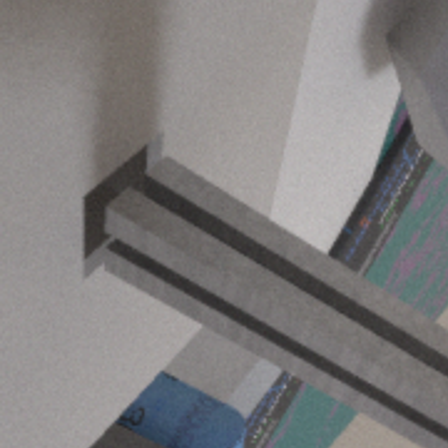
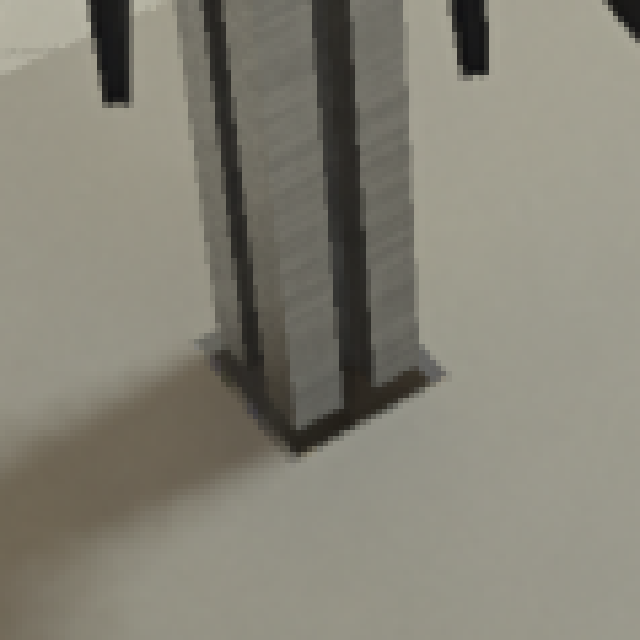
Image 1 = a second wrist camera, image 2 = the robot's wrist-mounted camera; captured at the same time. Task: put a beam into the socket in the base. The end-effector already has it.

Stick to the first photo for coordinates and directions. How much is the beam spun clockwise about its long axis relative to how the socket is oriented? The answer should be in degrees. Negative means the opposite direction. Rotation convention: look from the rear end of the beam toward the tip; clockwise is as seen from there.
0.0
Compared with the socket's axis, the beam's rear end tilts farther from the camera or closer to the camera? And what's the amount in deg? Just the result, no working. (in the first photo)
0.0°
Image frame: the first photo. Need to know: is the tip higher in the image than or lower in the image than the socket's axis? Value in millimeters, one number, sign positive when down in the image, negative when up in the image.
0.0
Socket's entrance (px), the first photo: (123, 206)
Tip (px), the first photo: (135, 213)
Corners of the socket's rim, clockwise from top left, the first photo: (89, 198), (158, 141), (152, 212), (89, 269)
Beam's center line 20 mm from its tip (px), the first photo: (322, 323)
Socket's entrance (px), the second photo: (319, 360)
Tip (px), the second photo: (318, 350)
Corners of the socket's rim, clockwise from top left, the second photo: (209, 345), (341, 276), (431, 374), (295, 449)
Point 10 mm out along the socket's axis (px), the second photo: (310, 268)
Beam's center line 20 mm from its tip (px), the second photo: (300, 155)
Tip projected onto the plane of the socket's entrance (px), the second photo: (319, 360)
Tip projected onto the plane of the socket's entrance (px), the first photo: (123, 206)
